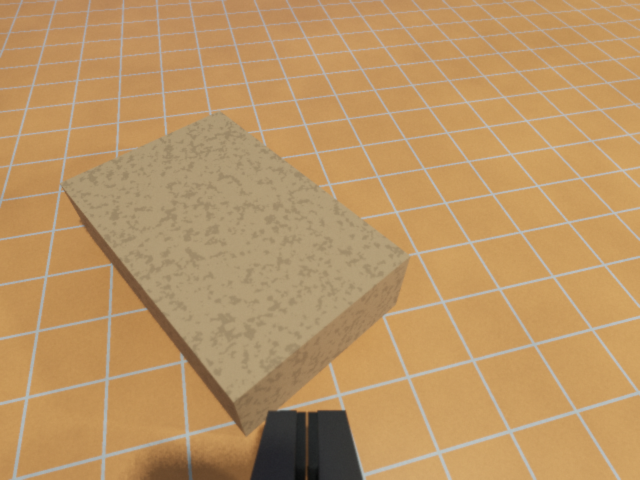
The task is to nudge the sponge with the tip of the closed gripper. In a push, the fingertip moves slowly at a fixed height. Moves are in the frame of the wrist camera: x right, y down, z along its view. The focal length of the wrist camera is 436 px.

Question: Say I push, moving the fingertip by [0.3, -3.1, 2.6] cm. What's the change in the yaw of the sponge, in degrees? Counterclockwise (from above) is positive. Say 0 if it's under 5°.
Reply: 14

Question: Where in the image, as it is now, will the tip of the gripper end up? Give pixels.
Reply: [321, 284]

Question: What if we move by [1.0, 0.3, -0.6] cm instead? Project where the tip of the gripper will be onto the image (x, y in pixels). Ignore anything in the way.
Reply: [355, 476]
